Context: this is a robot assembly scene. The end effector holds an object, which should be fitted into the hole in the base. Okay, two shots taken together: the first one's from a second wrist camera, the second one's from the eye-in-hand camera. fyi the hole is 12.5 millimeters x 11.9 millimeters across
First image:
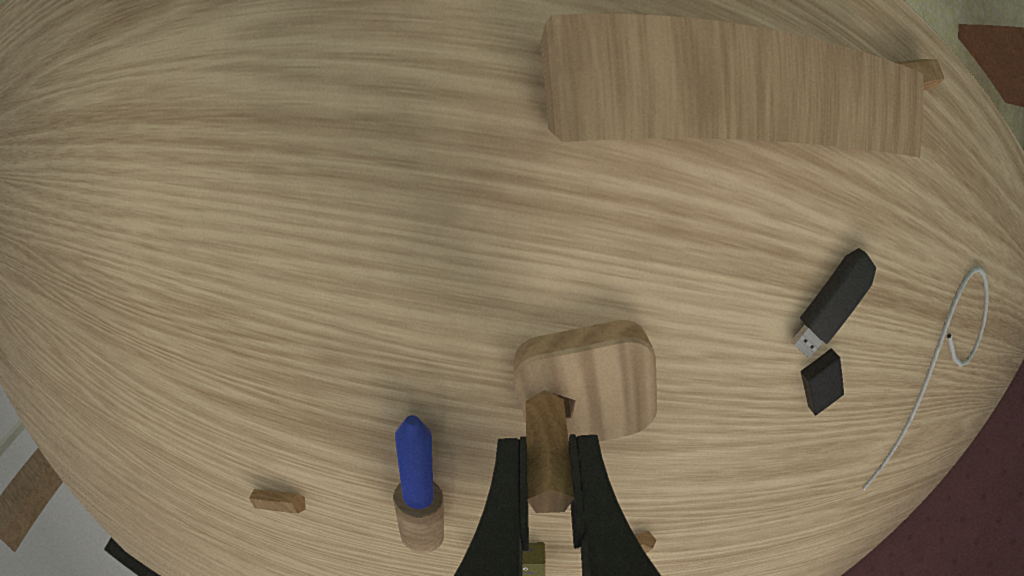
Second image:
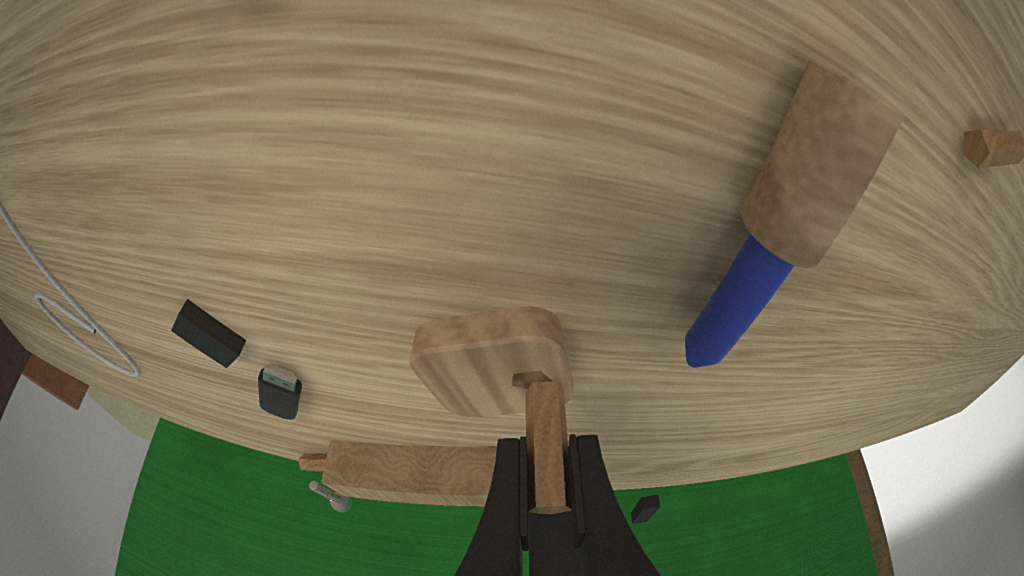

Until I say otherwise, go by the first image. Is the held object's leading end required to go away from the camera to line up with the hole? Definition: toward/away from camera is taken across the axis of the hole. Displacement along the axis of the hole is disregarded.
Yes
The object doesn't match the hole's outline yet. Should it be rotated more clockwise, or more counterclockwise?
It should be rotated more counterclockwise.
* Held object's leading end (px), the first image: (544, 404)
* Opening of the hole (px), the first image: (557, 408)
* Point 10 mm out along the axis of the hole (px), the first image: (559, 430)
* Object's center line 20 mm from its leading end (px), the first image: (547, 451)
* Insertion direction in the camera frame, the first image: [0.01, -0.42, 0.91]
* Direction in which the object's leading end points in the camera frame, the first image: [0.01, -0.42, 0.91]
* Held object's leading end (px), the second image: (544, 389)
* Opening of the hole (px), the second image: (530, 381)
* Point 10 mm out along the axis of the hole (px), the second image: (531, 410)
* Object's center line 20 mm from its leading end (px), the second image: (547, 449)
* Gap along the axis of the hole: 1.4 mm
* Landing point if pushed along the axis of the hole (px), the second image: (544, 386)
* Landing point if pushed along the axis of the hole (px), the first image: (544, 401)
